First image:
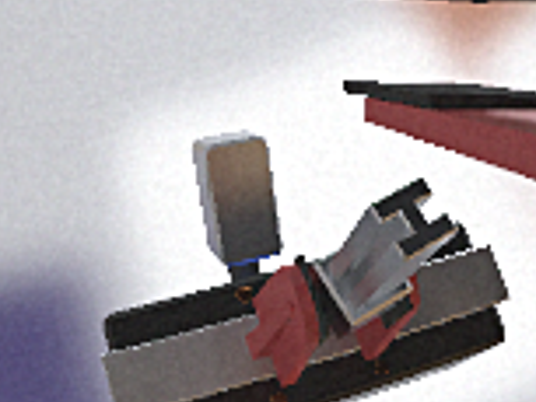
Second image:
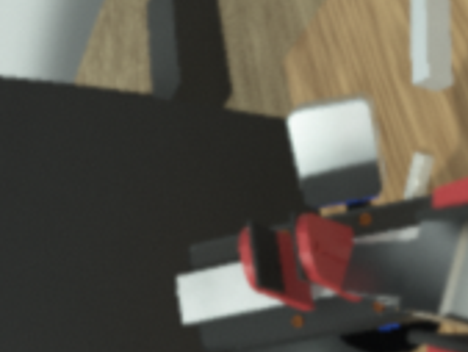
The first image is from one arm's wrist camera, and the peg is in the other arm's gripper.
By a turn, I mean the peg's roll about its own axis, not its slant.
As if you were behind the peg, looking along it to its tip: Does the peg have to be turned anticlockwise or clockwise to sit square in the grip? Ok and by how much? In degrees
Anticlockwise, 14°
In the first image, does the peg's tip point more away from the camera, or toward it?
Toward
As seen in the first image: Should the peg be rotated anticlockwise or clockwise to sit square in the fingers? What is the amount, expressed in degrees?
Clockwise, 14°
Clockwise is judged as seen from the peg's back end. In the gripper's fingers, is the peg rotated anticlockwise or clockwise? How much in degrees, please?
Clockwise, 14°
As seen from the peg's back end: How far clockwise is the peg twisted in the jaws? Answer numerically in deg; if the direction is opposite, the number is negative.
+14
